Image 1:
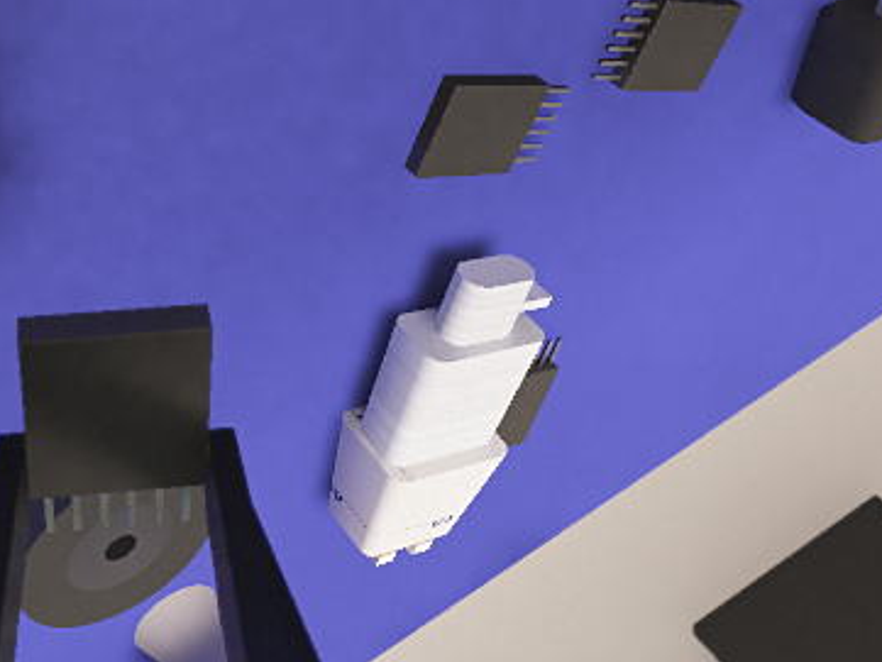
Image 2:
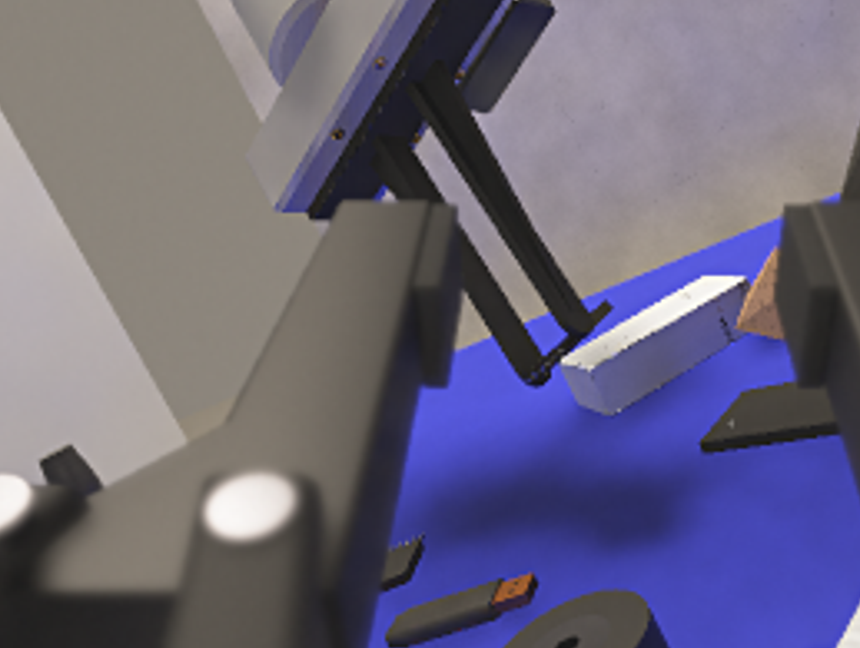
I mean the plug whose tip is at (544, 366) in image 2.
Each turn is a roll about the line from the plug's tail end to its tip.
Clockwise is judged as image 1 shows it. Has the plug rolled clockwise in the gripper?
No

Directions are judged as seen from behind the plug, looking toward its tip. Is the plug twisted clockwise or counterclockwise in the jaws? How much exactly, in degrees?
4° counterclockwise

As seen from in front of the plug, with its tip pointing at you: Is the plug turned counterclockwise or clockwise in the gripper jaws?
Clockwise
